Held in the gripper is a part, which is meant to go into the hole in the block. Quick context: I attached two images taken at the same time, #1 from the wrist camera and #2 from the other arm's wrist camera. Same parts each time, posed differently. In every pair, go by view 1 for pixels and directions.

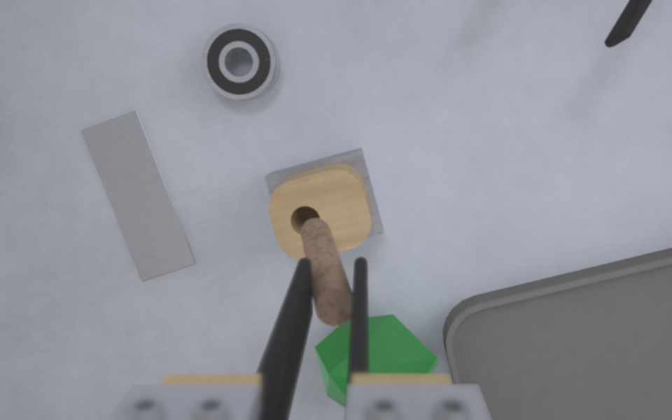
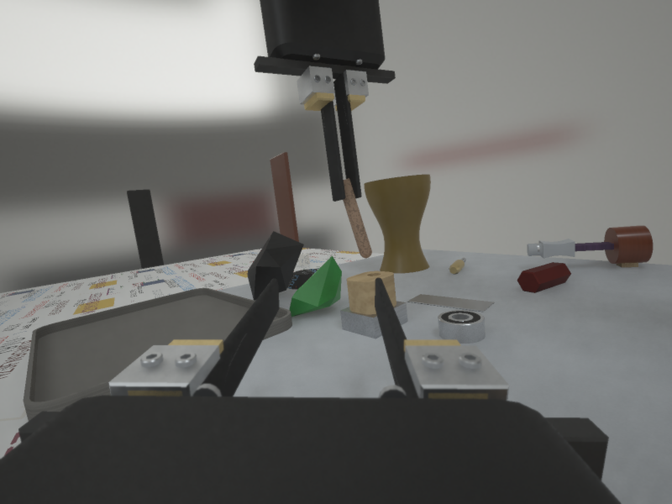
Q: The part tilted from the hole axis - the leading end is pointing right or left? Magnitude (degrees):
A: 9 degrees left
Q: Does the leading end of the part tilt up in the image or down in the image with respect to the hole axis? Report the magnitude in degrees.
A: 6 degrees up
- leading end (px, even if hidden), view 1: (314, 228)
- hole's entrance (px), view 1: (305, 220)
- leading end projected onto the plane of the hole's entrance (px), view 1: (317, 220)

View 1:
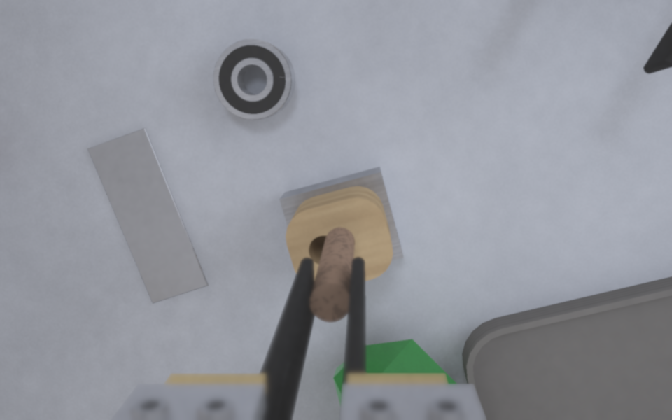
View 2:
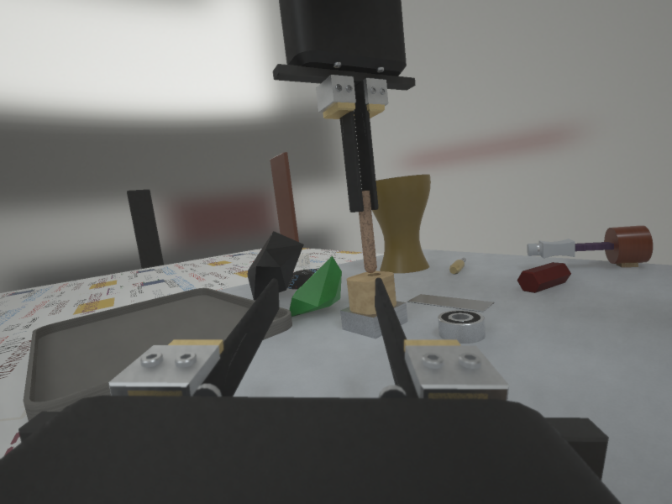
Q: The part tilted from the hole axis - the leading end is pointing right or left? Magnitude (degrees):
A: 0 degrees
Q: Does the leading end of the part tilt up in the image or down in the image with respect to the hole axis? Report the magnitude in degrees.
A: 0 degrees
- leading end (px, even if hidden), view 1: (340, 238)
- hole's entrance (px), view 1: (324, 250)
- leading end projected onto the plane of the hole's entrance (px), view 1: (341, 236)

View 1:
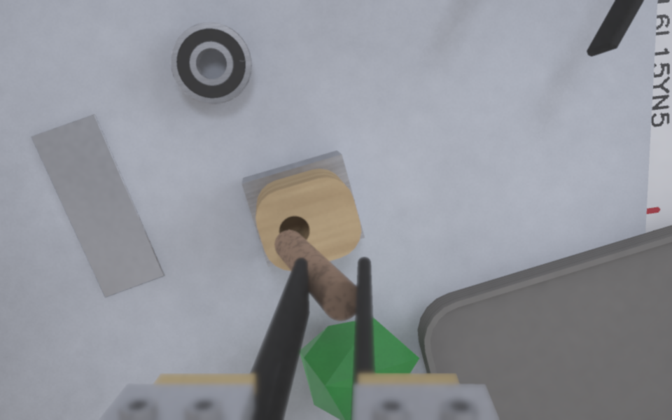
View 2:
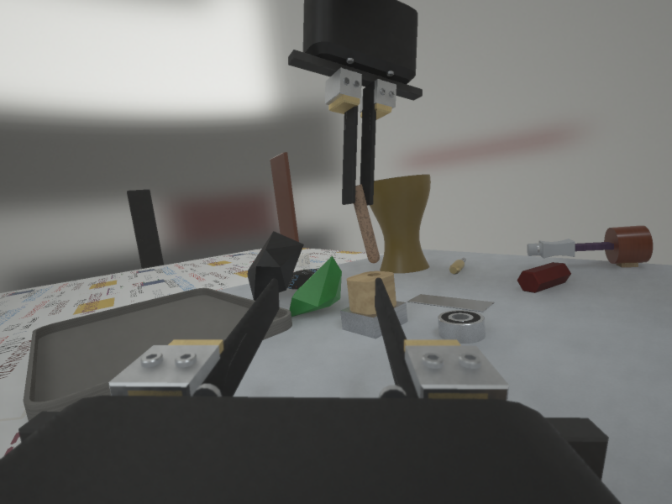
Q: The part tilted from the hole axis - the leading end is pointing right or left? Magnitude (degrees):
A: 10 degrees left
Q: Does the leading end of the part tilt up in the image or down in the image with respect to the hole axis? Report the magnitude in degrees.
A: 0 degrees
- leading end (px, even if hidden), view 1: (286, 241)
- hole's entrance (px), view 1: (294, 231)
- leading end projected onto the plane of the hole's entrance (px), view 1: (285, 235)

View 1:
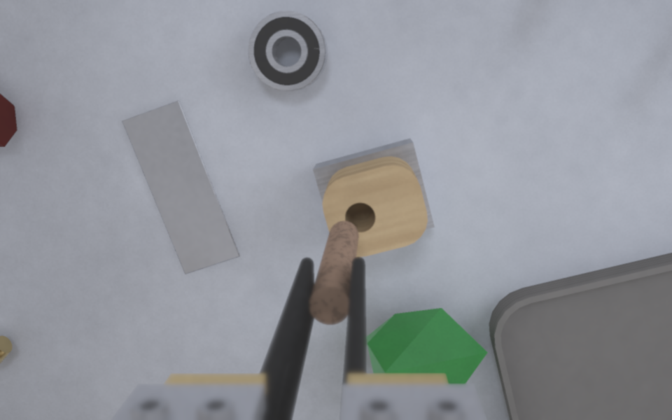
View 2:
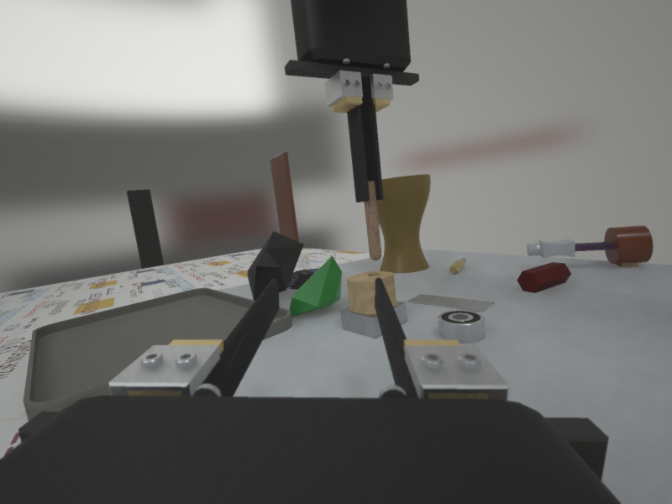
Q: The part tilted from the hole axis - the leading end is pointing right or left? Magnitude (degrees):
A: 1 degree right
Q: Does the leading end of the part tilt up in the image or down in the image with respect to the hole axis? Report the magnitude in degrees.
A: 2 degrees up
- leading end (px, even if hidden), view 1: (344, 231)
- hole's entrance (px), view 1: (360, 217)
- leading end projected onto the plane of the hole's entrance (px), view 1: (345, 224)

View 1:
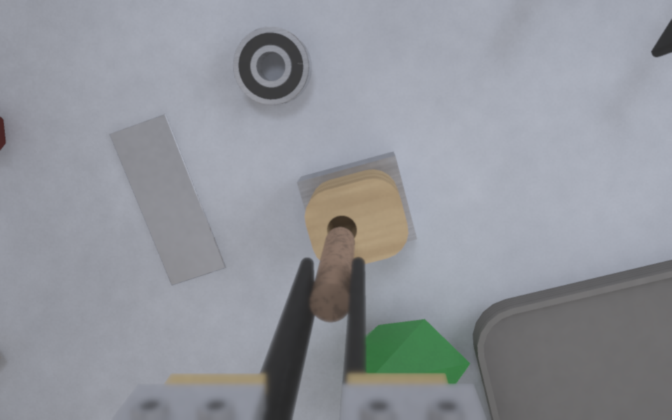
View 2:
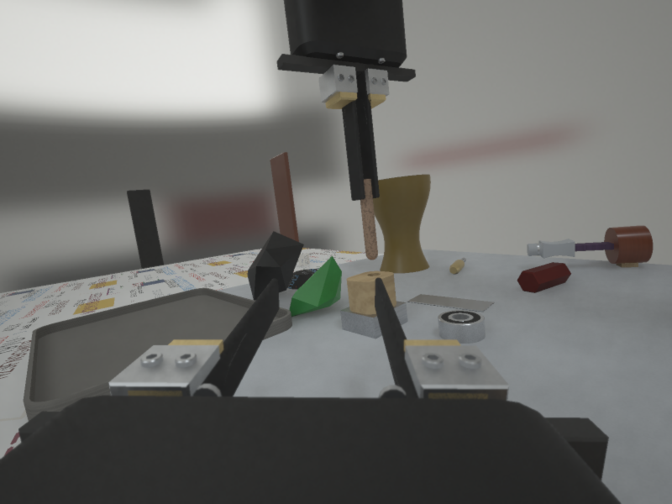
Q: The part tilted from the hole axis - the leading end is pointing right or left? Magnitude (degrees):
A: 0 degrees
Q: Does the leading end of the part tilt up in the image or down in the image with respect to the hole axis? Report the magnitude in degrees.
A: 0 degrees
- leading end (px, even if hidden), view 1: (340, 238)
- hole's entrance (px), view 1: (341, 230)
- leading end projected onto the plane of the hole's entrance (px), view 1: (341, 230)

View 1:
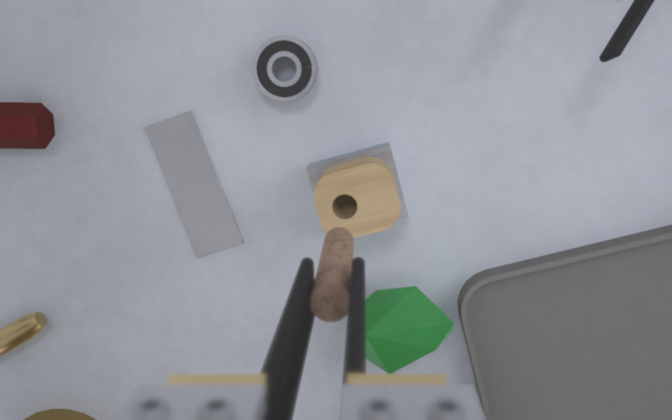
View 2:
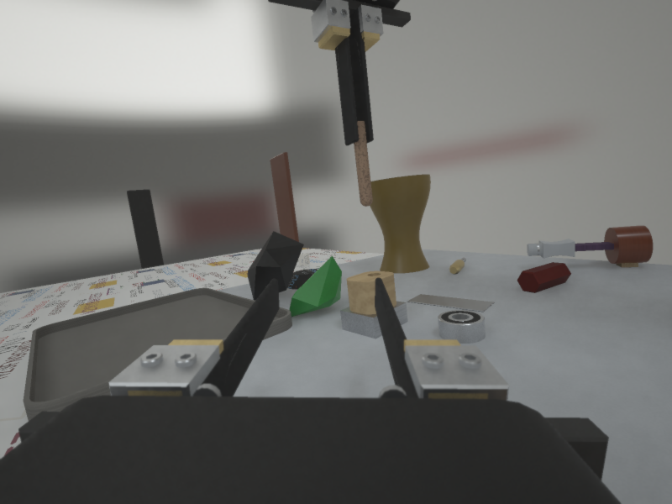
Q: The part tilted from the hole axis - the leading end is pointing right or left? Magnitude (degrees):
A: 0 degrees
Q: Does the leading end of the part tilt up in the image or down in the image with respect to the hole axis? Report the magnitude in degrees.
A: 0 degrees
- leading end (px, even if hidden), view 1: (339, 238)
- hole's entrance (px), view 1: (344, 206)
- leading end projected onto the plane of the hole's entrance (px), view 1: (344, 207)
